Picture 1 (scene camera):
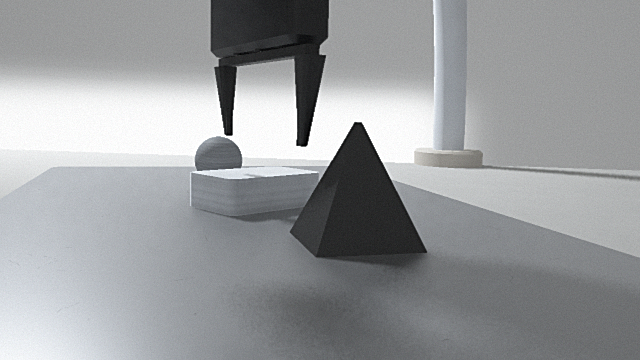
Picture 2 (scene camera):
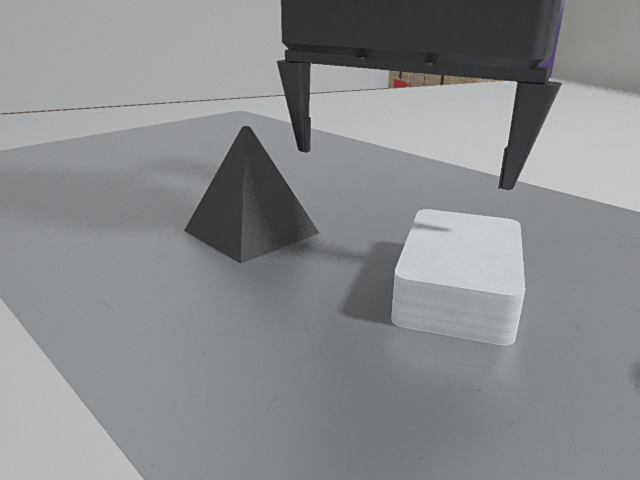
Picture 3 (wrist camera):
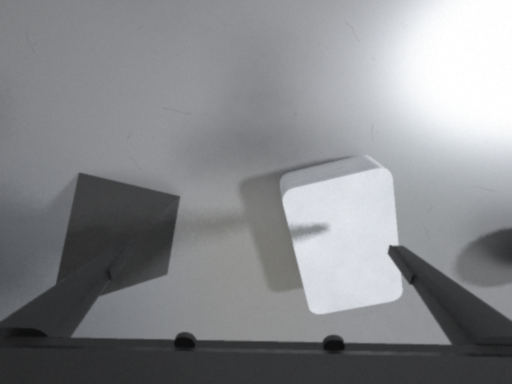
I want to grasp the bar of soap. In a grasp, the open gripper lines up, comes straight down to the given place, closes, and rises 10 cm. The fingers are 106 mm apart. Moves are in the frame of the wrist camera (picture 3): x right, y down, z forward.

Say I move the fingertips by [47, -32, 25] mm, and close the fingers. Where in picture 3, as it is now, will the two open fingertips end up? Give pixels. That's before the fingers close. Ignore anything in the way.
[248, 173] and [459, 175]

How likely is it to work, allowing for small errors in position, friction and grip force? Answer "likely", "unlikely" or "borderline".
unlikely
